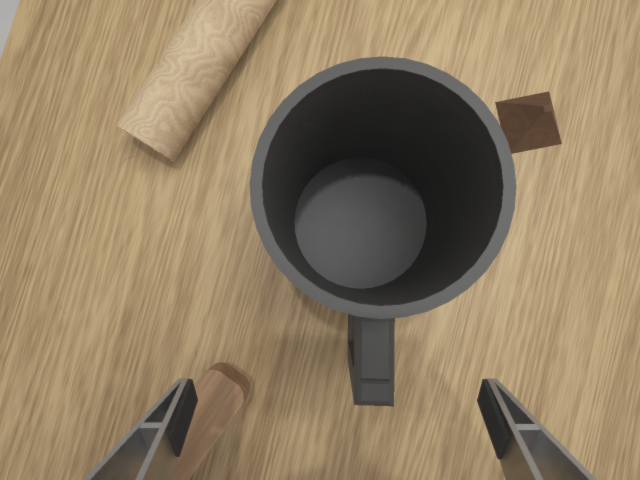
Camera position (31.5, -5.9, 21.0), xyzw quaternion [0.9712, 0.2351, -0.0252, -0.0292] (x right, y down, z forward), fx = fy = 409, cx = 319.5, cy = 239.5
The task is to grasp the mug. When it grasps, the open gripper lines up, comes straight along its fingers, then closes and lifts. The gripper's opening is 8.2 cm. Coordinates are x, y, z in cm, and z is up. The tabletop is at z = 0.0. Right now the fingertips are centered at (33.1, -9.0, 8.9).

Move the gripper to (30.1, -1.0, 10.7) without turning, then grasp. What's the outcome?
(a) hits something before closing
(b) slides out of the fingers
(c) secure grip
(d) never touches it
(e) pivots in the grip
d
